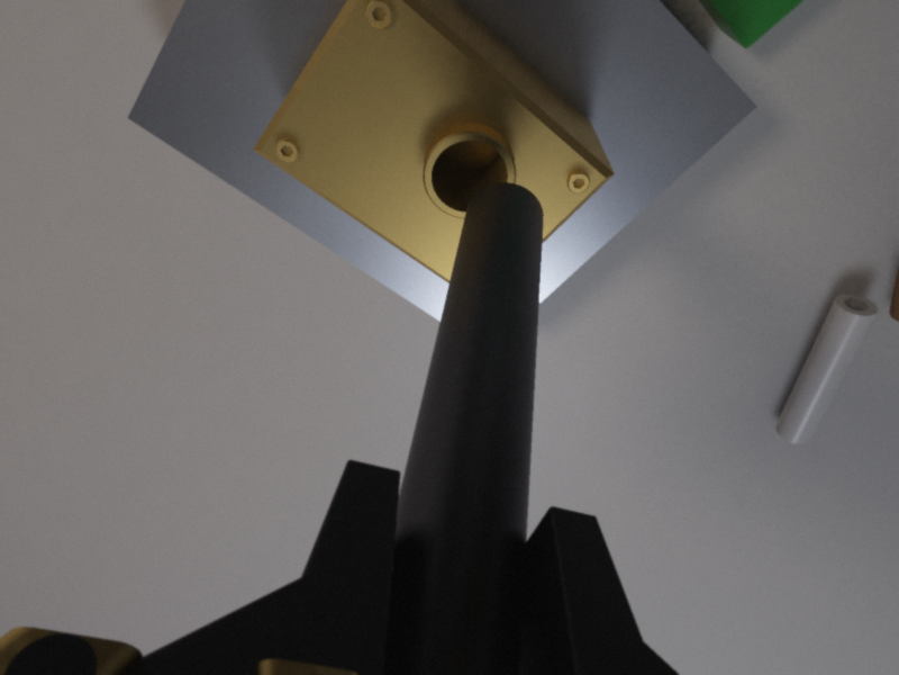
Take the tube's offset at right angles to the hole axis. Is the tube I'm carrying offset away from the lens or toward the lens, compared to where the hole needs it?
It's offset away from the lens.
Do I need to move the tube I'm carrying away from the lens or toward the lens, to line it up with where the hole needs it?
I need to move it toward the lens.
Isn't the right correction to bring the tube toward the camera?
Yes
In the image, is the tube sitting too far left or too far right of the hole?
Right
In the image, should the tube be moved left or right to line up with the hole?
Left
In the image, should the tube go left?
Yes
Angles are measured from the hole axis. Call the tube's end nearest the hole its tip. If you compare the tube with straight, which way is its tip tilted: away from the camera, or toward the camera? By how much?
Toward the camera, 2 degrees
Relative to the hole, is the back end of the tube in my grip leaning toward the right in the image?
No
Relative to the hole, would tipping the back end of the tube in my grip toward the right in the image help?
Yes
